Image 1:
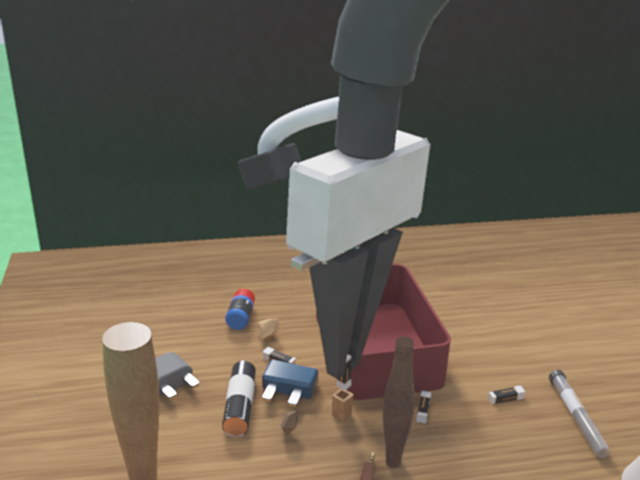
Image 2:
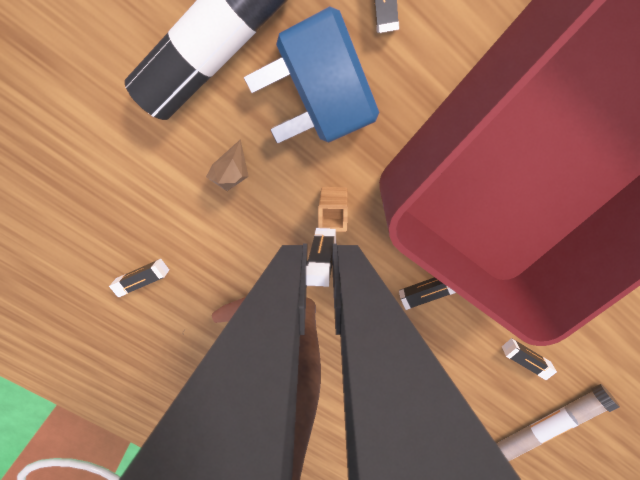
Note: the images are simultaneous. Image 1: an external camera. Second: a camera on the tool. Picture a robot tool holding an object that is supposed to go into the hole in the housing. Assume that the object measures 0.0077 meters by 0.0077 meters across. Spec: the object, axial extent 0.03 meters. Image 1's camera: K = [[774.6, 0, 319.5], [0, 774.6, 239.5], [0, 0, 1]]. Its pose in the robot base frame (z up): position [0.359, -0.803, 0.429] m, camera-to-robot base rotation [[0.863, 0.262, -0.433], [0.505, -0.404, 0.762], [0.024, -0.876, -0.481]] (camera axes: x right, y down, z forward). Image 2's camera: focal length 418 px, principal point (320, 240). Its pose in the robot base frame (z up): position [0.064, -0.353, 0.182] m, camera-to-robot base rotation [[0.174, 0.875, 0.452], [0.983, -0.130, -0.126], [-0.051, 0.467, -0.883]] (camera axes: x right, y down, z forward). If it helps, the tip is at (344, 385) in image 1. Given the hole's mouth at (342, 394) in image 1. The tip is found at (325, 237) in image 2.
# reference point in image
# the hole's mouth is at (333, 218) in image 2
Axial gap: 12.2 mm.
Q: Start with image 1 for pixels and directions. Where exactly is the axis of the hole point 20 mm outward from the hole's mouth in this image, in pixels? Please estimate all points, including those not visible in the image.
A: (343, 375)
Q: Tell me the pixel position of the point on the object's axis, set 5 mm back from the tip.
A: (343, 381)
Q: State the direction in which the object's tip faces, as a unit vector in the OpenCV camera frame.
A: [0.02, 0.86, 0.51]
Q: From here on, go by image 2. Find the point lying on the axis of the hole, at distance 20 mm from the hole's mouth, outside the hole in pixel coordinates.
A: (331, 240)
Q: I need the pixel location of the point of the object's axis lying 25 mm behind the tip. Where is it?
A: (319, 269)
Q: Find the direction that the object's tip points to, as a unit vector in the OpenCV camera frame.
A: [0.11, -0.45, 0.88]
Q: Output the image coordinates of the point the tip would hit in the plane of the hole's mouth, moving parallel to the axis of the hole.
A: (327, 224)
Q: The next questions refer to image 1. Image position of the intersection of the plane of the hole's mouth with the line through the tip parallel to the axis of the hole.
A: (343, 397)
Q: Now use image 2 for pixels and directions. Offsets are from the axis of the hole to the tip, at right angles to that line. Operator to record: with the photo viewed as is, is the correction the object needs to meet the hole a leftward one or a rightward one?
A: Rightward
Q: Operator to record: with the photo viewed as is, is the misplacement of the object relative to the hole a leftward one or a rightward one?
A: Leftward
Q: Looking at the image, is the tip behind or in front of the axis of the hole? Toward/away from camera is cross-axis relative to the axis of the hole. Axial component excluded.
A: behind
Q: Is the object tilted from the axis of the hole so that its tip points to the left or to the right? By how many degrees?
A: right, 3.2°
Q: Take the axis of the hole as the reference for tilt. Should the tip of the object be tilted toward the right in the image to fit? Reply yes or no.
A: no
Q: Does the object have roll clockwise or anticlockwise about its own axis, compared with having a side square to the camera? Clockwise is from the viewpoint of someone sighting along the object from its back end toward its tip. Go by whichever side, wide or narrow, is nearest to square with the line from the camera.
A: anticlockwise
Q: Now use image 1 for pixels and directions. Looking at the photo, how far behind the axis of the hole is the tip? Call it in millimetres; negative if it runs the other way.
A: -3.7
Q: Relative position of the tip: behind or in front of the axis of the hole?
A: in front
